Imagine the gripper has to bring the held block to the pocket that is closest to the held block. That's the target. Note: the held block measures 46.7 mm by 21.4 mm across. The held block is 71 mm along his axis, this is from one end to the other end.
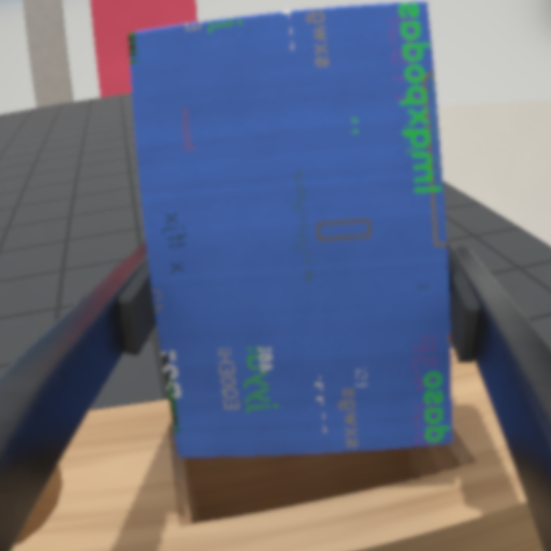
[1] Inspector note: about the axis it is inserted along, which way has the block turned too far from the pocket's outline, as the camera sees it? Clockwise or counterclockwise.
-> clockwise
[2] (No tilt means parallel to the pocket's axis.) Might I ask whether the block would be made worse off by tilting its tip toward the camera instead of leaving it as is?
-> Yes
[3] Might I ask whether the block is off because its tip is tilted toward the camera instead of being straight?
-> Yes
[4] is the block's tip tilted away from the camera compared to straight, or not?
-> no
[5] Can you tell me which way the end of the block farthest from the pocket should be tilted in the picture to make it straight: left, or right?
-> Right
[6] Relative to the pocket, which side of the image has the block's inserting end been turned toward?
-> Right
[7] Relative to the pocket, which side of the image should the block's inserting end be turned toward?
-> Left
